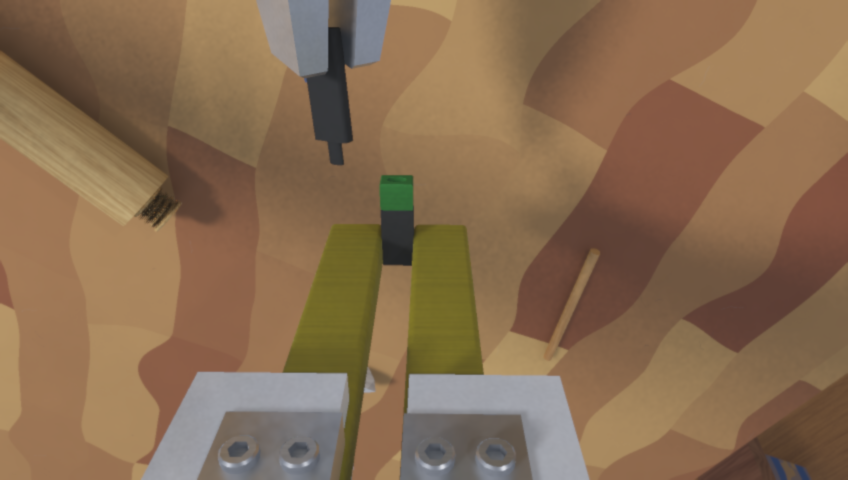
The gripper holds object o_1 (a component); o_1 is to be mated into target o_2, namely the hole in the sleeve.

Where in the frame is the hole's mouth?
(396, 179)

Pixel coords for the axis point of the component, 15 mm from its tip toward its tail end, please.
(329, 101)

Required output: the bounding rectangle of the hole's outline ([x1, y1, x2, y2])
[387, 177, 406, 181]

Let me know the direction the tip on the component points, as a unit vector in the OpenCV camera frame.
[0.05, 0.89, 0.45]

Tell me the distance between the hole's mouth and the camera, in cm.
13.4 cm

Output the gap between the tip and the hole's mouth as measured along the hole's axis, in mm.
3

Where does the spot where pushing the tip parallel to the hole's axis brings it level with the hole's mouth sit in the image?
(338, 176)

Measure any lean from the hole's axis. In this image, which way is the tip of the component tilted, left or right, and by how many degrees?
Right, 2 degrees

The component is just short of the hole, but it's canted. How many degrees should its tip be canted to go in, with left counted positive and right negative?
+2°

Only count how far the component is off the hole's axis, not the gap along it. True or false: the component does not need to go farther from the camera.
True

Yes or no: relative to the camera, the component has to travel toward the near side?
Yes

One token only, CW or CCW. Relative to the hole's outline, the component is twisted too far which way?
CW

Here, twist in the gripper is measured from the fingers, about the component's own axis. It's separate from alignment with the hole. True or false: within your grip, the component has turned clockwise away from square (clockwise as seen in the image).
False

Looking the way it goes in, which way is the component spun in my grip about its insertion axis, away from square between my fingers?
Counterclockwise

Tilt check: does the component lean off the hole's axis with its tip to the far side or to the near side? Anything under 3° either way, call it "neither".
near side
